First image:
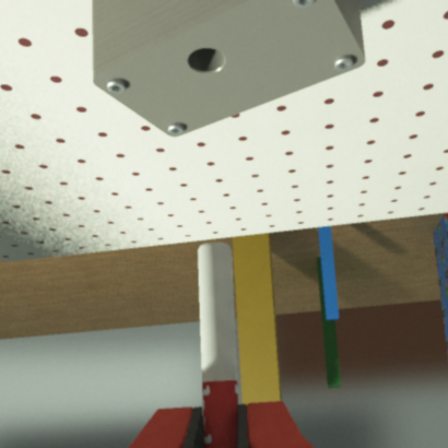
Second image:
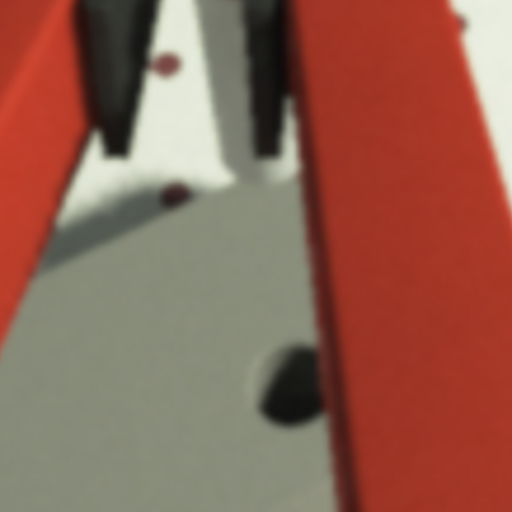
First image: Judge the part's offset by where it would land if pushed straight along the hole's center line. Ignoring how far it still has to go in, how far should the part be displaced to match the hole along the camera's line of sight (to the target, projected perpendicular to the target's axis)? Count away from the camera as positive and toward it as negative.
-2.9 mm
